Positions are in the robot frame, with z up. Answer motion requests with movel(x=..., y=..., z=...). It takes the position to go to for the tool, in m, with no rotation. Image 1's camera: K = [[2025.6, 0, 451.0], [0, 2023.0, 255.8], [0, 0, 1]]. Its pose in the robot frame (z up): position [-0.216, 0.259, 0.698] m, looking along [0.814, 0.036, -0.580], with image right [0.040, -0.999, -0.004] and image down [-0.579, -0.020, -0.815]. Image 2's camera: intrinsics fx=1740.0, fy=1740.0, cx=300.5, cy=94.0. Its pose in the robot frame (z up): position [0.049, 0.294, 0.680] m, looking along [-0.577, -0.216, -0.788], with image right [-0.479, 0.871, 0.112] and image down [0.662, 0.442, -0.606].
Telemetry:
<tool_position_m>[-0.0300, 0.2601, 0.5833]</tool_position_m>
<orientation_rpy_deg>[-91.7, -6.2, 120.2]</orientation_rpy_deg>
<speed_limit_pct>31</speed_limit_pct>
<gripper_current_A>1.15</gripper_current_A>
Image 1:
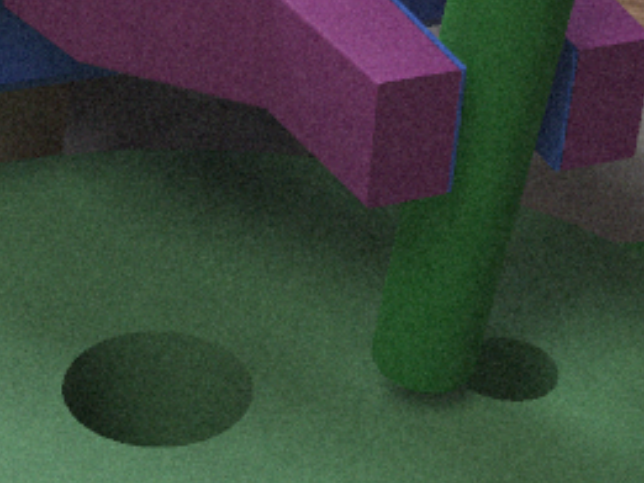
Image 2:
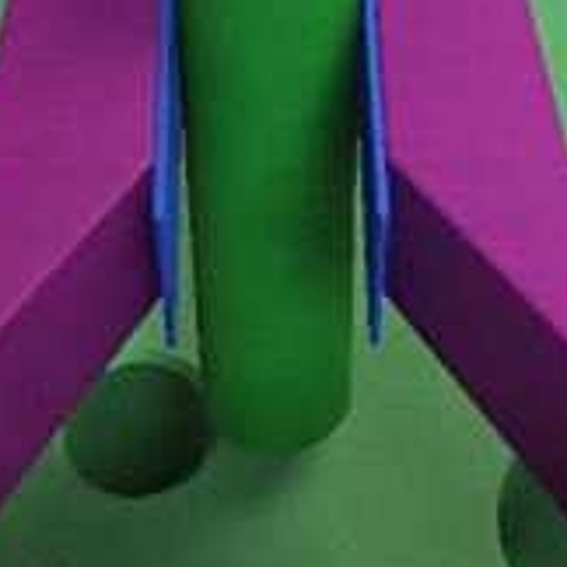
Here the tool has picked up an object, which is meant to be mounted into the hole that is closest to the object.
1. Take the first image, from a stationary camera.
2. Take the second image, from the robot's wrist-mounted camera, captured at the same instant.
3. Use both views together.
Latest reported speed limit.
31%
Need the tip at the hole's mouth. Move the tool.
movel(x=-0.0238, y=0.2499, z=0.5772)
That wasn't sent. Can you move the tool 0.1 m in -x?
movel(x=-0.1300, y=0.2601, z=0.5833)
